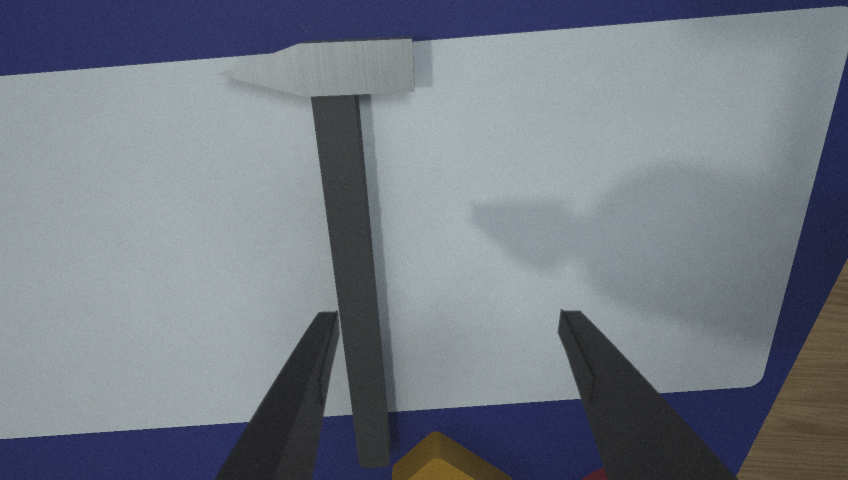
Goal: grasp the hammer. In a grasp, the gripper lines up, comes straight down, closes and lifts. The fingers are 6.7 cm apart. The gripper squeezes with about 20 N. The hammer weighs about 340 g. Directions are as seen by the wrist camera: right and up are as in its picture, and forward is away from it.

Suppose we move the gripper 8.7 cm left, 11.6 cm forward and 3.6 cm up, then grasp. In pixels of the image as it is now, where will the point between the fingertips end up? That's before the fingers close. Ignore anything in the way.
(274, 219)

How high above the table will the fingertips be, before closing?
1.3 cm

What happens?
A finger hits the hammer on the way in.

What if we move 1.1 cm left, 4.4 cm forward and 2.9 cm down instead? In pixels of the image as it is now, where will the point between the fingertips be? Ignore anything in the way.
(415, 376)

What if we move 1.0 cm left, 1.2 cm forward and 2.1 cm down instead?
(416, 380)
